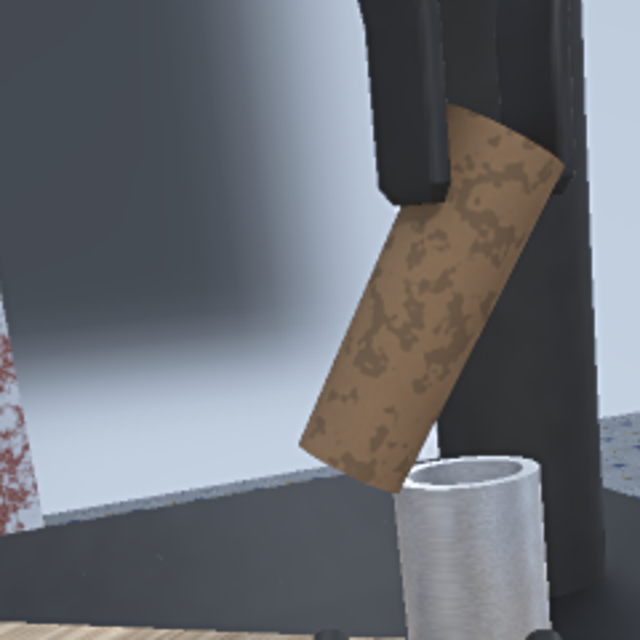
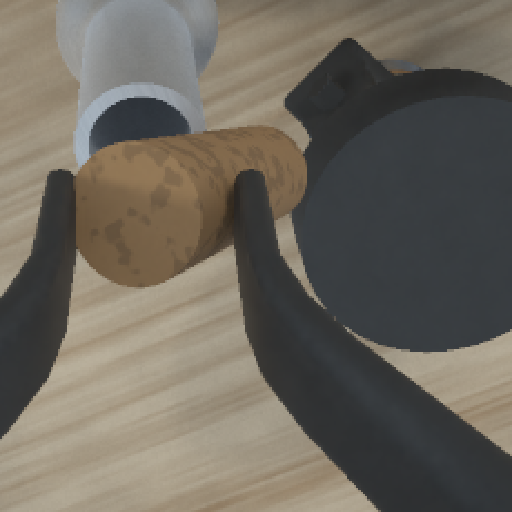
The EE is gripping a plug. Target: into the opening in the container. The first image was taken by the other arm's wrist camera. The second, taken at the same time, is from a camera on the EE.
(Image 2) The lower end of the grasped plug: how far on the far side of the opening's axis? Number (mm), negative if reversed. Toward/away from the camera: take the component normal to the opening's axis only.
5

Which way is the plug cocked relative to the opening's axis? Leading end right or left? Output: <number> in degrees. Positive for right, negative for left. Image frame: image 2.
22

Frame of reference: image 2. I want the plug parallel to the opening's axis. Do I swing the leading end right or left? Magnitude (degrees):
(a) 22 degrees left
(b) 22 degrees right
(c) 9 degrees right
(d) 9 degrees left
a

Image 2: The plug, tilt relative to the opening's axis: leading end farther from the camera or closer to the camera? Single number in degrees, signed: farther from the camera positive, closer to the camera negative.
23

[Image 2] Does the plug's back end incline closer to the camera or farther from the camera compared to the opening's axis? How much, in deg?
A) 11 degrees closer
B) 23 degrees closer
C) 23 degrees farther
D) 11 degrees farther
B

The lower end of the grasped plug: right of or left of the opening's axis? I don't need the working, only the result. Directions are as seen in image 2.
right

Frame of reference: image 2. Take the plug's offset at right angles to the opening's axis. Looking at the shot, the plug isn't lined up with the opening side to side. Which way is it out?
Right

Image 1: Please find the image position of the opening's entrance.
[465, 471]

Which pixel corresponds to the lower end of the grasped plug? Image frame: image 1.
[349, 467]

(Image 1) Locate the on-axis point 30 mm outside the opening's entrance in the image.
[443, 217]

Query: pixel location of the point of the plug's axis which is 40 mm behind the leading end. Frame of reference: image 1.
[502, 139]

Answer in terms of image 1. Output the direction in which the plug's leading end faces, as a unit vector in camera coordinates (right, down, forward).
[-0.44, 0.87, 0.22]

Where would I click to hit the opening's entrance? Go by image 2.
[141, 145]

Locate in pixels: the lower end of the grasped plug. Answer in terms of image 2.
[260, 173]

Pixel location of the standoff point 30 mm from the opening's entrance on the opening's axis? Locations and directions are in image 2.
[145, 256]

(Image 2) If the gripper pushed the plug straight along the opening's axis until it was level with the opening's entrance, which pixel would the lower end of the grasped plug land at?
[257, 162]

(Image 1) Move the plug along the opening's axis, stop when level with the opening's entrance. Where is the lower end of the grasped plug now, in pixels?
[352, 497]
